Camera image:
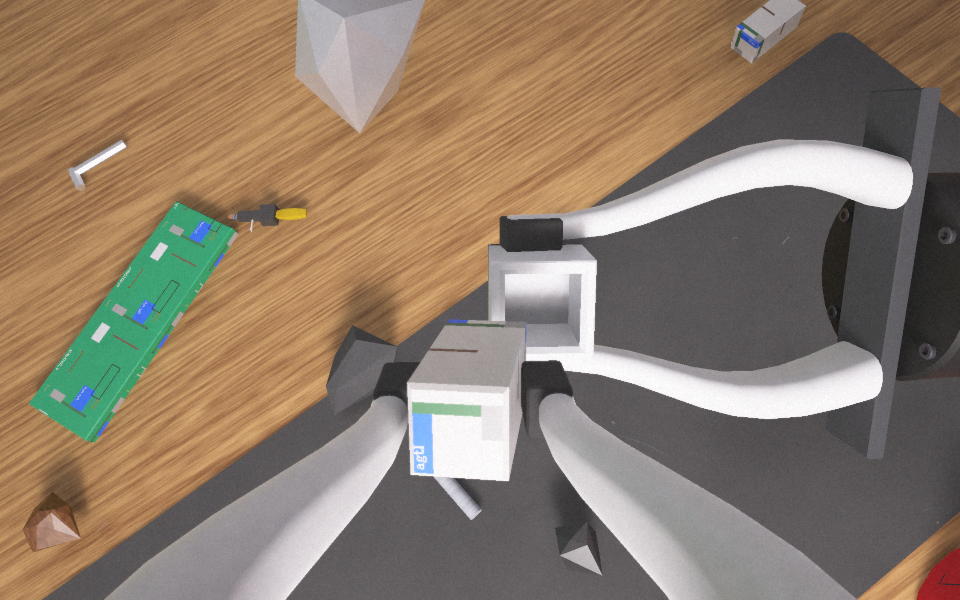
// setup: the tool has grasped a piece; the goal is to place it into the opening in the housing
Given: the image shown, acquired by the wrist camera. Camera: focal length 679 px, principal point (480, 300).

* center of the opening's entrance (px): (543, 312)
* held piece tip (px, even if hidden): (488, 356)
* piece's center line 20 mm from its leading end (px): (475, 387)
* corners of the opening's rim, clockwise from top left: (505, 275), (582, 274), (580, 348), (505, 349)
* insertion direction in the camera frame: [-0.02, -0.25, 0.97]
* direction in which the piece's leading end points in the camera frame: [0.14, -0.25, 0.96]
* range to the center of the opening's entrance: 18.0 cm
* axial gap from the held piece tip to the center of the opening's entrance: 19.8 mm
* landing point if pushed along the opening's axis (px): (485, 331)
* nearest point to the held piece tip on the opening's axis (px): (552, 335)
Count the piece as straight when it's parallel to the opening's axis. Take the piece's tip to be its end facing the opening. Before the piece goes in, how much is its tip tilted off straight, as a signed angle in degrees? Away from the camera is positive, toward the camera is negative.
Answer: +2°
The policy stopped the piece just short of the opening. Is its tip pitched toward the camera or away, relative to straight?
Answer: Its tip is pitched away from the camera.
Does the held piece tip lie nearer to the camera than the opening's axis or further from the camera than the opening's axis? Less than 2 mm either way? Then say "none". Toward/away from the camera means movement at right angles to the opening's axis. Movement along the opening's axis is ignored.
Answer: none
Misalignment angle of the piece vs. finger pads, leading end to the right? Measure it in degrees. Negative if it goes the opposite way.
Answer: +9
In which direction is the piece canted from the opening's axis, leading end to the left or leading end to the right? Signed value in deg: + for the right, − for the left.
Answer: +9
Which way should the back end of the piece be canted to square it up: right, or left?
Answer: It should be canted right.
